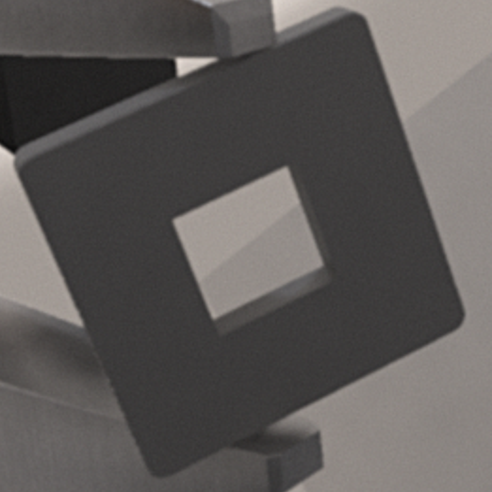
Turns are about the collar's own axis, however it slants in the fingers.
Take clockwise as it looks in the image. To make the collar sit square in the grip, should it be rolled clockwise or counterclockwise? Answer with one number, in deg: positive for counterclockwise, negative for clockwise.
-14.6
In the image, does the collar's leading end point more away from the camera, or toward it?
Toward
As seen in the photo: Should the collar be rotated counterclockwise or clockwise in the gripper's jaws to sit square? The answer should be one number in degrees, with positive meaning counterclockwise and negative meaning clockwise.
-14.6
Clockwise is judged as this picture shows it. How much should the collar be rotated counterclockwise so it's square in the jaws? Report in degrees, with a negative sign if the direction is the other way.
-14.6
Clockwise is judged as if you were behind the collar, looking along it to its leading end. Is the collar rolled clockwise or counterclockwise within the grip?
Clockwise
